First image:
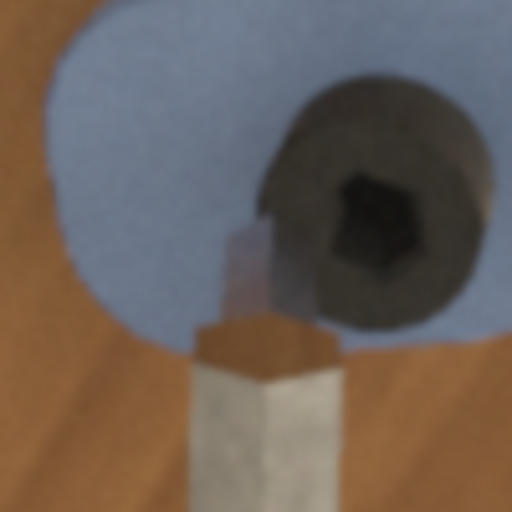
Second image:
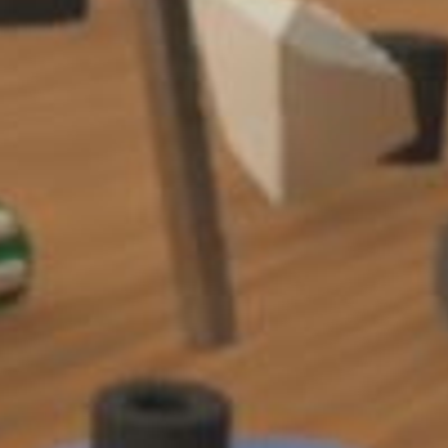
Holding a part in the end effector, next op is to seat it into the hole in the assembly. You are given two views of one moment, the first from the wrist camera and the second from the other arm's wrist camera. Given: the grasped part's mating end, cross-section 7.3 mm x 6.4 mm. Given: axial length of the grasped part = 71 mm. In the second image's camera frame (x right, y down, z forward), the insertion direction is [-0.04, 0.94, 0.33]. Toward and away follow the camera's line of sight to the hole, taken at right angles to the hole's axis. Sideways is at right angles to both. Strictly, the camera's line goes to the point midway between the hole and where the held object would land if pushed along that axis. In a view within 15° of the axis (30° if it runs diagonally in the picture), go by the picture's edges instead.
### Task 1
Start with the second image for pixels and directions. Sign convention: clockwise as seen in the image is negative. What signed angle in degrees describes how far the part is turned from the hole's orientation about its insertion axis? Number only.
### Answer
-11

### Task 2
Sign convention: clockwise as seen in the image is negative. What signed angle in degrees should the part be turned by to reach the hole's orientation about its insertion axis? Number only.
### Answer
11

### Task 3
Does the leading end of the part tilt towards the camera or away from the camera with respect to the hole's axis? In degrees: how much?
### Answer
1 degree away

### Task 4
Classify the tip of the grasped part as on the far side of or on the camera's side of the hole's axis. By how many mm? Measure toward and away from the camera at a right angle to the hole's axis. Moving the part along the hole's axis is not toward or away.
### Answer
0 mm

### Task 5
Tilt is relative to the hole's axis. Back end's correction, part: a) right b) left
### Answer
a

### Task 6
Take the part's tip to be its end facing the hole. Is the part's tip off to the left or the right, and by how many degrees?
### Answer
The right, 10°
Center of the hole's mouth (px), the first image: (367, 226)
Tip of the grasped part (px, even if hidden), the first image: (269, 260)
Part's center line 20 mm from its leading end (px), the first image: (266, 383)
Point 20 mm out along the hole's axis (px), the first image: (322, 342)
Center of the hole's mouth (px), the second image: (161, 400)
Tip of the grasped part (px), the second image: (213, 342)
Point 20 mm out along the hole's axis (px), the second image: (165, 236)
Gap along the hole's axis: 7 mm
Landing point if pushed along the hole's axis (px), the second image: (211, 402)
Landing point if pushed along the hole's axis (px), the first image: (288, 221)

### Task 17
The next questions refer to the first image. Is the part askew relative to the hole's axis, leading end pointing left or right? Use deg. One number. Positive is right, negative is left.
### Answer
-9

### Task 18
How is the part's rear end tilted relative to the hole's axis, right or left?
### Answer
Right
